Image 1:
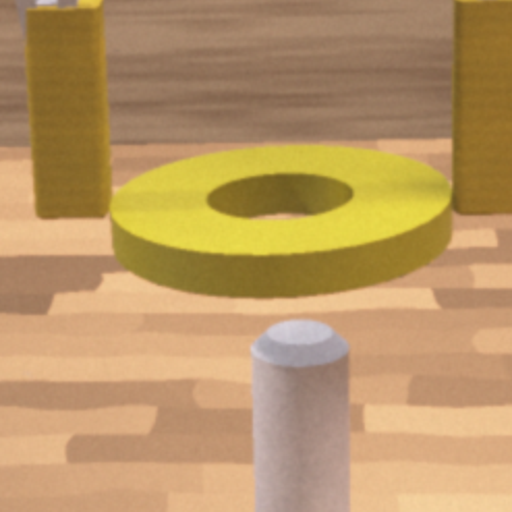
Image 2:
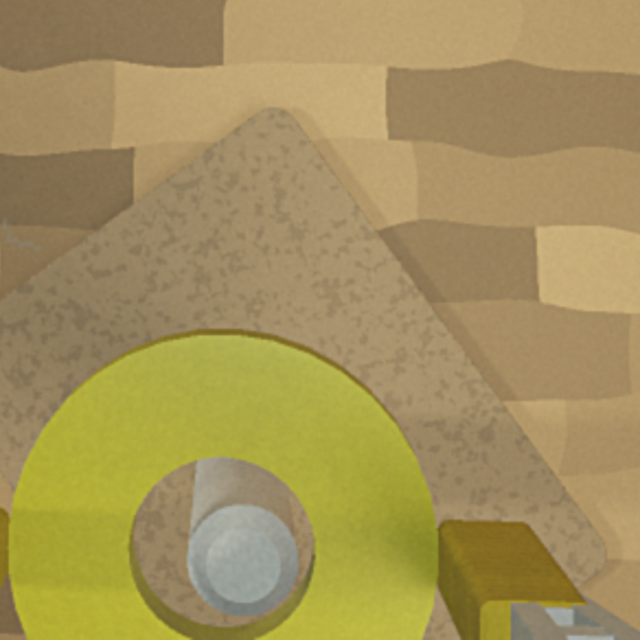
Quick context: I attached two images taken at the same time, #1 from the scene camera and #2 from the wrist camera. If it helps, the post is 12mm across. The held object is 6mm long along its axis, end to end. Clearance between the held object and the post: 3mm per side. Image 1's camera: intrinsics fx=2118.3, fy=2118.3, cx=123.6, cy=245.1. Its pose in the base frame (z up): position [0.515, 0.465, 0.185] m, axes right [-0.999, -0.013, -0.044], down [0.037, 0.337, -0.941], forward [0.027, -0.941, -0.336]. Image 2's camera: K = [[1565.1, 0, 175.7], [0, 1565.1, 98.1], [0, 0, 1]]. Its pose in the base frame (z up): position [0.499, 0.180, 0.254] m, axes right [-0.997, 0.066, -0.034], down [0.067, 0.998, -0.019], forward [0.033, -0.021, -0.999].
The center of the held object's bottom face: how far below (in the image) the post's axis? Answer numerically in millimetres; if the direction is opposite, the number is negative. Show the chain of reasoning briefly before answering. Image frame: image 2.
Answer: Leading end at (223, 536), post at (243, 565)
Gap along the axis ≈ 10.1 mm
Pushed straight on, it lands at (223, 511)
Its miss has a component of 54.1 px toward the top of the picture
Scale that way ≈ 9.47 px/mm
Offset = 54.1 / 9.47 = 5.7 mm
Answer: -5.7

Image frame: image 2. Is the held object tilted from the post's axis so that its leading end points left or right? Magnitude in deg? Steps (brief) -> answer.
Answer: Leading end at (223, 536)
10 mm back along its center line: (219, 563)
If it were straight, that would be at (222, 564)
The difference has a component of 2.9 px left
At about 10.71 px/mm, that's 2.9 / 10.71 = 0.3 mm
Its back end leans asin(0.3 / 10) = 2° that way, so its leading end points right
Answer: right, 2 deg

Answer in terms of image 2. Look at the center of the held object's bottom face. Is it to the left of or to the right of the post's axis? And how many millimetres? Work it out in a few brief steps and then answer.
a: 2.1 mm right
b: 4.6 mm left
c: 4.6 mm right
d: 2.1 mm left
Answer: Leading end at (223, 536), post at (243, 565)
Gap along the axis ≈ 10.1 mm
Pushed straight on, it lands at (223, 511)
Its miss has a component of 19.4 px left
Scale that way ≈ 9.42 px/mm
Offset = 19.4 / 9.42 = 2.1 mm
Answer: d
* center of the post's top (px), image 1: (299, 332)
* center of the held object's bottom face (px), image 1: (281, 238)
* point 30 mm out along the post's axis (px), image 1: (295, 94)
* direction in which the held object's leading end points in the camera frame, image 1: [0.07, 0.94, 0.33]
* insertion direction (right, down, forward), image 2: [0.03, 0.02, 1.00]
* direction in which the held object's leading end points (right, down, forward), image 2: [0.06, 0.02, 1.00]
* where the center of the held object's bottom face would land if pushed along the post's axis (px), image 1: (283, 314)

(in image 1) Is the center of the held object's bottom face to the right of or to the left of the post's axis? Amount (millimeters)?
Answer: left, 2.0 mm

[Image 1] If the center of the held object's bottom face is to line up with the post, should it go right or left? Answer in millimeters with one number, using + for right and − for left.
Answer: 2.0
